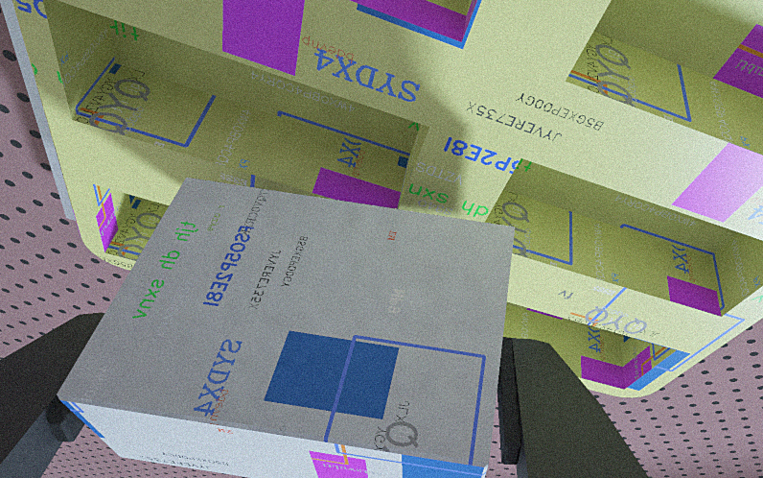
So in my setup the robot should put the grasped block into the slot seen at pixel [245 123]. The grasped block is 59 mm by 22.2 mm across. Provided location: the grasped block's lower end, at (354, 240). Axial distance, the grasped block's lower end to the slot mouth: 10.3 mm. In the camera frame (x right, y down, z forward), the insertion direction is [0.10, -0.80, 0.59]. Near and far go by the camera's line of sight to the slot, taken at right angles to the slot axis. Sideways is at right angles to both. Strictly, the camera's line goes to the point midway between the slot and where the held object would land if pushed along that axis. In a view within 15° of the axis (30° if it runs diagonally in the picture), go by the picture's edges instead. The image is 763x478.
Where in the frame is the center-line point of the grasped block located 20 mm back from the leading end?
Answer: (326, 327)
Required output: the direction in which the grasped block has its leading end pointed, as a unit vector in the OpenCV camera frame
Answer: [0.13, -0.79, 0.60]
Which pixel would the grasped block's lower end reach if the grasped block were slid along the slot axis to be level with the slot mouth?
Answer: (365, 202)
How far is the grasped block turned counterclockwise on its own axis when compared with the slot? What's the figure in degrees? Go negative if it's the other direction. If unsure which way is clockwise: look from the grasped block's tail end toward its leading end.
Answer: +15
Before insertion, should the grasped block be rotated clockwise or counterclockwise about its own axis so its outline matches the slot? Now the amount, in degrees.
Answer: 15 degrees clockwise
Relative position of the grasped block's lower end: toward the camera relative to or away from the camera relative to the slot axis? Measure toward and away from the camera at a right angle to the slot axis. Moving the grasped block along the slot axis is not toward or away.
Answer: Away
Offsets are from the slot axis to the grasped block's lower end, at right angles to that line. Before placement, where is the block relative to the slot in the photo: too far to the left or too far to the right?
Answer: It's too far to the right.
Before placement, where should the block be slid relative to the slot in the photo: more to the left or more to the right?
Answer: It should be slid more to the left.
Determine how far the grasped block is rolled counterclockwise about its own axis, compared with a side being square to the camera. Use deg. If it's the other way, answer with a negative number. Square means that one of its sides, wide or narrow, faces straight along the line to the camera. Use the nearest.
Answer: +15
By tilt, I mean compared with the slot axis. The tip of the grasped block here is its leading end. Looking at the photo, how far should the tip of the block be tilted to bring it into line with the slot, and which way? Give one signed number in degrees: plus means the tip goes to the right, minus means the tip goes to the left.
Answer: -2°
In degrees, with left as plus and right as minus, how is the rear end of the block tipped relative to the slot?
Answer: +2°
